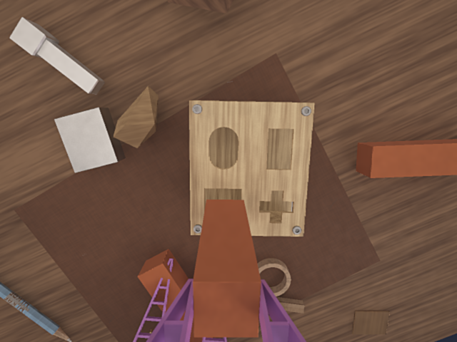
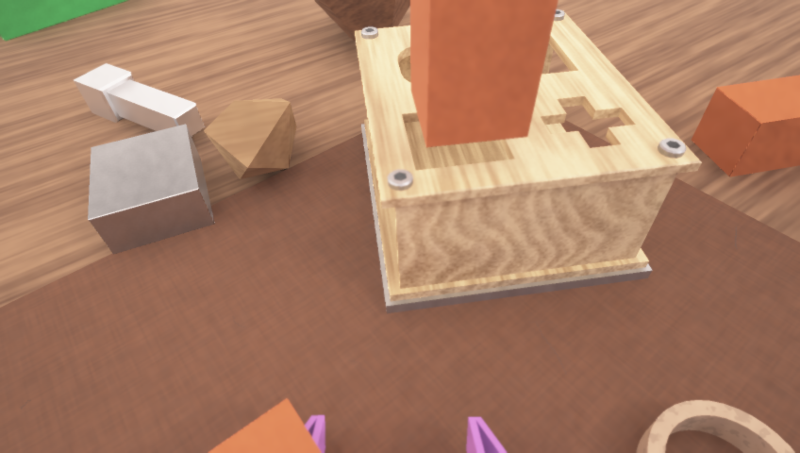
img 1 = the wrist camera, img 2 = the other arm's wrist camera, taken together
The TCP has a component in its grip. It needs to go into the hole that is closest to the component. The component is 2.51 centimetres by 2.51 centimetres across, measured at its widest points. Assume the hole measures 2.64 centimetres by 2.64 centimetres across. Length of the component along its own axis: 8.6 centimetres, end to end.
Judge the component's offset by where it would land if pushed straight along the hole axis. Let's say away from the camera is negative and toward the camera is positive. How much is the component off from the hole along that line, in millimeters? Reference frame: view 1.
-4 mm
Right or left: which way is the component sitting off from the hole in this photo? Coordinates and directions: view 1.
right
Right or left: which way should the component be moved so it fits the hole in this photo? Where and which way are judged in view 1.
left
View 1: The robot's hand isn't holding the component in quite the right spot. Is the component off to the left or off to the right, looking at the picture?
It's off to the right.
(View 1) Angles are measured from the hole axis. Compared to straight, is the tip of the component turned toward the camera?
Yes
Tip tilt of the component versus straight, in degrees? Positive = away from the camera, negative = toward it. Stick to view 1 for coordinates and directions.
-2°
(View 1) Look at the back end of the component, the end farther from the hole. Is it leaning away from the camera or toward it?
Away
